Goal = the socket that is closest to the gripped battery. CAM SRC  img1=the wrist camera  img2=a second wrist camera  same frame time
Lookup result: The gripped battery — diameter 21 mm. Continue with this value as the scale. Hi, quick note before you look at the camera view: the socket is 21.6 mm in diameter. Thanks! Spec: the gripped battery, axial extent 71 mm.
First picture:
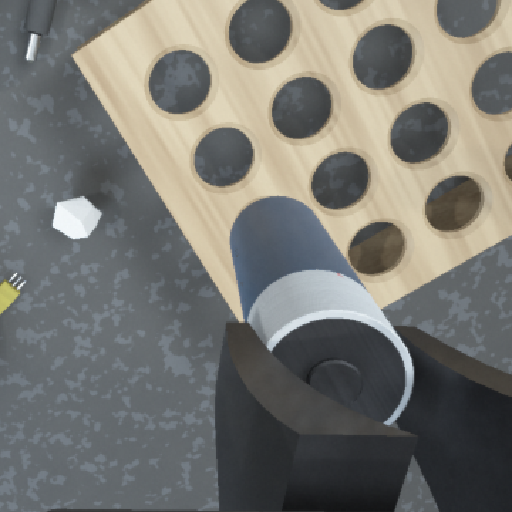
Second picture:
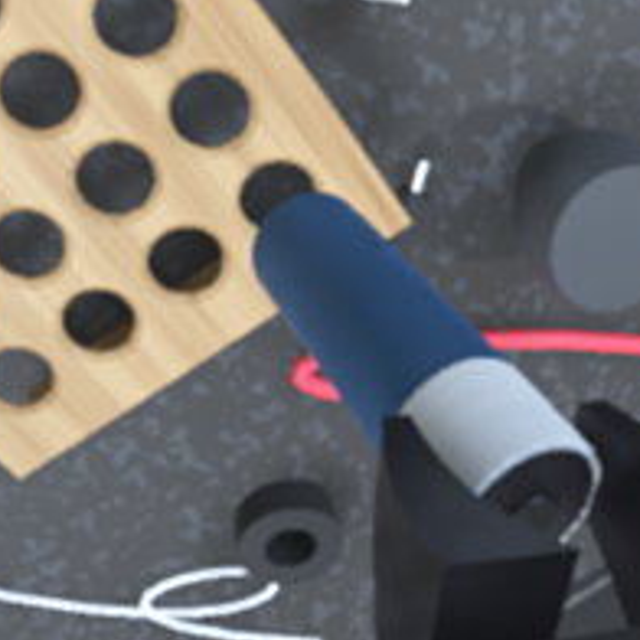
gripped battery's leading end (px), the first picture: [275, 239]
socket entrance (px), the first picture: [225, 158]
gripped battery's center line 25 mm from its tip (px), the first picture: [289, 274]
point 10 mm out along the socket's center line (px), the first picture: [233, 165]
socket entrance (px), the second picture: [210, 112]
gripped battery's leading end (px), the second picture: [307, 246]
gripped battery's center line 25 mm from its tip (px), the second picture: [369, 319]
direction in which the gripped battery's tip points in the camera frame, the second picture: [-0.25, -0.49, 0.84]
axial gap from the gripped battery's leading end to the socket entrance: 83.5 mm
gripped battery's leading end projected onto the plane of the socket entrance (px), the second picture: [250, 103]
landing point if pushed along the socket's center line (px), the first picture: [195, 163]
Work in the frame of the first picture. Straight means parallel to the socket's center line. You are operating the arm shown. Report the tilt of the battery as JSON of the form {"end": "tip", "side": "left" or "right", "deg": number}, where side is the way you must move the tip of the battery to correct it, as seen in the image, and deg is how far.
{"end": "tip", "side": "left", "deg": 12}
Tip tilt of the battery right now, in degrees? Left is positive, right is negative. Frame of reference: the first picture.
-12°
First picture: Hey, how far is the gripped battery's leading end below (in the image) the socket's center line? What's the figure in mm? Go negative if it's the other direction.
1.6
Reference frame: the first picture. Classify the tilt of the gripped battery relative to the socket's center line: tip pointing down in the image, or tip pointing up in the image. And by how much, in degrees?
2° down
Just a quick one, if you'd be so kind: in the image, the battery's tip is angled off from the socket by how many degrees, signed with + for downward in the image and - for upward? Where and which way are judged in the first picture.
+2°
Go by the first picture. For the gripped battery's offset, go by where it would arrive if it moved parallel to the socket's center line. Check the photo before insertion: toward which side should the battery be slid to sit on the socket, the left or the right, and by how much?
The right, 10.4 mm
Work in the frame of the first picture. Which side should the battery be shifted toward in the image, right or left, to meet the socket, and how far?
Right, 10.4 mm
